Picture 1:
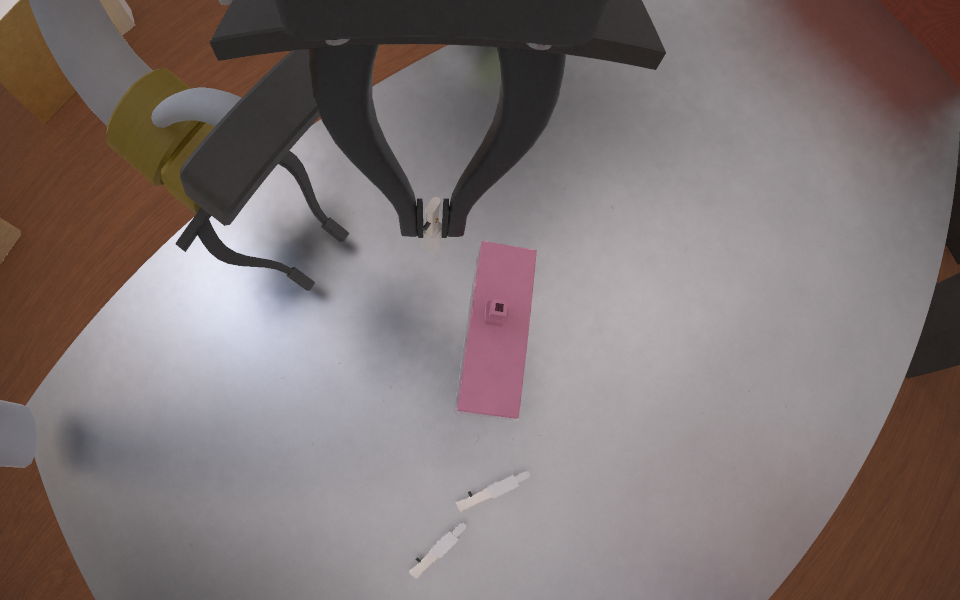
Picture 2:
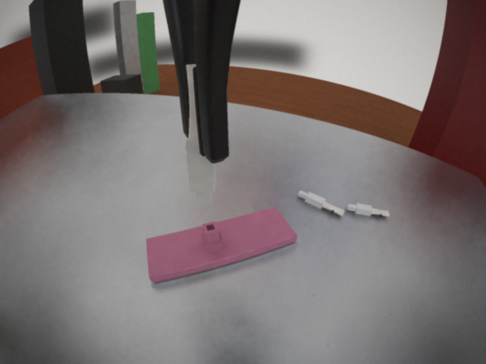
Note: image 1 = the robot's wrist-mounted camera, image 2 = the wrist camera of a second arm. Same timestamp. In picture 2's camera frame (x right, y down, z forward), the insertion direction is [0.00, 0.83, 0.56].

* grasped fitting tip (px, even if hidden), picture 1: [432, 249]
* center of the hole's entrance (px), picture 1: [499, 307]
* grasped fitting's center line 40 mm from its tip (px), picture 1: [432, 211]
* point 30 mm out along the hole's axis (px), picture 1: [508, 291]
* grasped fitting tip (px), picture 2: [205, 207]
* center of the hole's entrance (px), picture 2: [210, 227]
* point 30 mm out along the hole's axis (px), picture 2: [204, 188]
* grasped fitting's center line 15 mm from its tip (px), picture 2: [202, 168]
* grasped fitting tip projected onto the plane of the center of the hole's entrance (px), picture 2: [217, 281]
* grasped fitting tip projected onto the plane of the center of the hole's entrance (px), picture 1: [432, 284]
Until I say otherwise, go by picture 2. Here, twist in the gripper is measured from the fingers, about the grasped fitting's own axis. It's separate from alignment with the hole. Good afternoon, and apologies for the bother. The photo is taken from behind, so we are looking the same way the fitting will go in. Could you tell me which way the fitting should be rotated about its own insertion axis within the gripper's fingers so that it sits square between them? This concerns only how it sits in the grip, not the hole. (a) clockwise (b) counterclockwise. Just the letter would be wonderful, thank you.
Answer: b
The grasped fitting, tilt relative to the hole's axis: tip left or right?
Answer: left
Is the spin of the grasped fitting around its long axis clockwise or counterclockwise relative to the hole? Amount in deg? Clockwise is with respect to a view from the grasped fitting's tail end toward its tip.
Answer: Hard to tell from this view: somewhere between 45.0 degrees clockwise and 11.0 degrees clockwise. I'd look again from closer, or from another side.
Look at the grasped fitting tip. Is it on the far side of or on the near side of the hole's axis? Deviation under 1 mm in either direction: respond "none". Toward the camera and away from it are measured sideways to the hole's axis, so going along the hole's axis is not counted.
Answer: near side
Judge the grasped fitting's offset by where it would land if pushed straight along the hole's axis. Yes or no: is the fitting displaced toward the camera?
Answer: Yes
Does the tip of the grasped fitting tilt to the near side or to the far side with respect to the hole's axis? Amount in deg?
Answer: near side, 1.0 degrees
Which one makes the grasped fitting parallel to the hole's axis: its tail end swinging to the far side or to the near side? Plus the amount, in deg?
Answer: near side, 1.0 degrees
